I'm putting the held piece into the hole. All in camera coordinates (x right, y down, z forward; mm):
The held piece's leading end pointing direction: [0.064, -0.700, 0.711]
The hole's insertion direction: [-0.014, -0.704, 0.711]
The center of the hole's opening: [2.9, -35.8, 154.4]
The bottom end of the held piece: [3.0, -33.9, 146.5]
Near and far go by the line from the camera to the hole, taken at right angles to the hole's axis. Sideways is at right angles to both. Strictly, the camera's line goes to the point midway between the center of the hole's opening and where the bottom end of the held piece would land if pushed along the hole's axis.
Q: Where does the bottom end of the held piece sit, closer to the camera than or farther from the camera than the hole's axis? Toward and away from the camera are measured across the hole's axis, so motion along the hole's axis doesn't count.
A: Closer
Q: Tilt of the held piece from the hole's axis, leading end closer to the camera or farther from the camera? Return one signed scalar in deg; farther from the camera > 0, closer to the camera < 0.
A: 0
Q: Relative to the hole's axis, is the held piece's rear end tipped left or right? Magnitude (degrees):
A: Left, 4°
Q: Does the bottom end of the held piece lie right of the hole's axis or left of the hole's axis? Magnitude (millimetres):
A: Right, 0.3 mm
